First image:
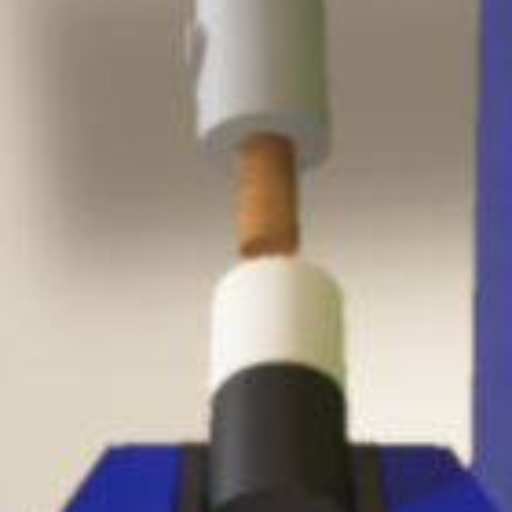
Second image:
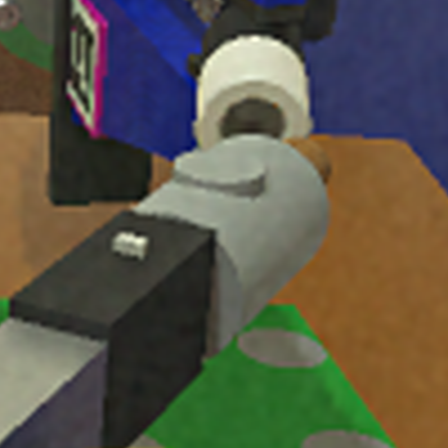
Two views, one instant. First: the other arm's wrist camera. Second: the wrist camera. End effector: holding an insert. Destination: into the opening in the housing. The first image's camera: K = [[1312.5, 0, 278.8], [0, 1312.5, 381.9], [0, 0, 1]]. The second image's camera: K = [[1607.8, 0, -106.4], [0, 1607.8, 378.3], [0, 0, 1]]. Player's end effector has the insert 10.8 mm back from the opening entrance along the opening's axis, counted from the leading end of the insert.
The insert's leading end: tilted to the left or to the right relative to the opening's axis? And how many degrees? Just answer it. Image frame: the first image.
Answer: 2° right
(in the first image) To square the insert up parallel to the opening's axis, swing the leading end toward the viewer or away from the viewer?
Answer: Toward
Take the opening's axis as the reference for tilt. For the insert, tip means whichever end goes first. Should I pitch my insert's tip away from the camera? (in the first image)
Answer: No.
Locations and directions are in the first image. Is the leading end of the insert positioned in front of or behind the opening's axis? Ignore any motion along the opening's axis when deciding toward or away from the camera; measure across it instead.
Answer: Behind
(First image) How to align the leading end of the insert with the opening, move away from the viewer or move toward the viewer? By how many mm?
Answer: 4 mm toward
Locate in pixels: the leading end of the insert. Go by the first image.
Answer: [268, 250]
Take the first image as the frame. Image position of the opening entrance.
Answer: [279, 301]
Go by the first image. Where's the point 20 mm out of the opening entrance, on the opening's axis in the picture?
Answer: [279, 153]
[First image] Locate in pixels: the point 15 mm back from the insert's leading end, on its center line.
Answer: [264, 110]
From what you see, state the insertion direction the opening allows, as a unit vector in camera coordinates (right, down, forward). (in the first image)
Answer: [0.00, 0.74, -0.67]
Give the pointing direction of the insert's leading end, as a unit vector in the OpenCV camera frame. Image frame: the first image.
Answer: [0.03, 0.94, -0.35]
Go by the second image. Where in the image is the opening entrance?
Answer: [252, 130]
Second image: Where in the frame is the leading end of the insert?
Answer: [300, 166]
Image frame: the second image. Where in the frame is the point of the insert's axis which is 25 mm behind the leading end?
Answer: [191, 265]
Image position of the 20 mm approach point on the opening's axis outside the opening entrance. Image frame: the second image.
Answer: [253, 215]
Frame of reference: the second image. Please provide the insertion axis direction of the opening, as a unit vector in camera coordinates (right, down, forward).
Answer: [0.18, -0.50, 0.85]
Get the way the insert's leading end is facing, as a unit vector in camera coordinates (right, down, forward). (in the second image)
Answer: [0.53, -0.41, 0.74]
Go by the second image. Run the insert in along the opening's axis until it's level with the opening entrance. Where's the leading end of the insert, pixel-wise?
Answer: [296, 123]
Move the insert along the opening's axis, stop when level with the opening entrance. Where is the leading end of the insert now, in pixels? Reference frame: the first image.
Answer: [267, 334]
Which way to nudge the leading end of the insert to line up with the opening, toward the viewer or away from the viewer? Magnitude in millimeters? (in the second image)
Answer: 0 mm
